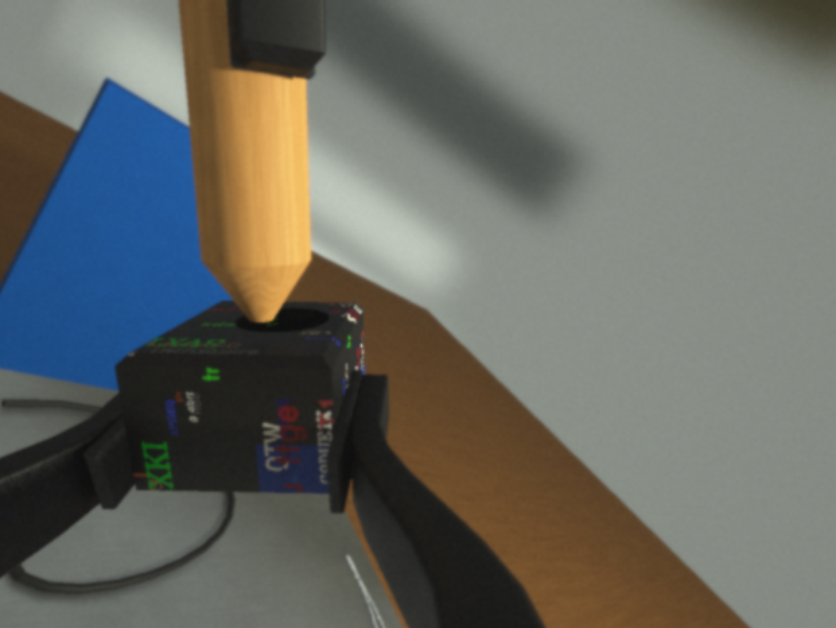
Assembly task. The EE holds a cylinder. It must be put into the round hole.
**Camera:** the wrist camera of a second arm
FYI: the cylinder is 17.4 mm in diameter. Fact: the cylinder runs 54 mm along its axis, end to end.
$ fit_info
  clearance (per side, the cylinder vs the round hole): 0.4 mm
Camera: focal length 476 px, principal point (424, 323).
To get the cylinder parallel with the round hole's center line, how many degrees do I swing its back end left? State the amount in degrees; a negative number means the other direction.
1

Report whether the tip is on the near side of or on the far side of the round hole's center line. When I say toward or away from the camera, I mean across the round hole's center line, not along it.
Near side

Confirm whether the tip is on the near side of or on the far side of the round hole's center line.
Near side

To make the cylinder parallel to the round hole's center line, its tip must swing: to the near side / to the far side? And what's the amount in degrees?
1° to the far side

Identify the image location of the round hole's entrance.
(283, 319)

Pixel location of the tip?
(261, 319)

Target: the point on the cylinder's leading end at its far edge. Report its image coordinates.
(261, 316)

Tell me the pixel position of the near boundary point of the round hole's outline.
(285, 332)

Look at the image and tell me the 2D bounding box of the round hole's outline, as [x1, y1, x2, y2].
[234, 307, 329, 332]

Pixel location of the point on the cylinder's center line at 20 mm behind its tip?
(254, 200)

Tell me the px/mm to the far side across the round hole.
1.3

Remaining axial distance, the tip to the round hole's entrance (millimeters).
3.5 mm

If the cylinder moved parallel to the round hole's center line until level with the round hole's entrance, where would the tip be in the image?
(262, 338)
